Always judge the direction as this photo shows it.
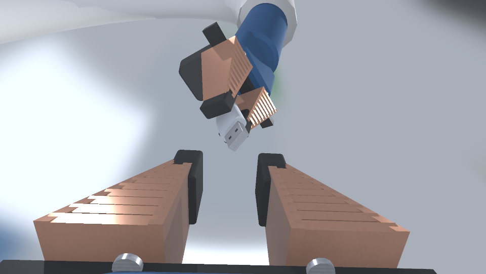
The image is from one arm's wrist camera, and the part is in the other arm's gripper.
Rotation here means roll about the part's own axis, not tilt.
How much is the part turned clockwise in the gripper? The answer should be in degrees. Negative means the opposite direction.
-19.5
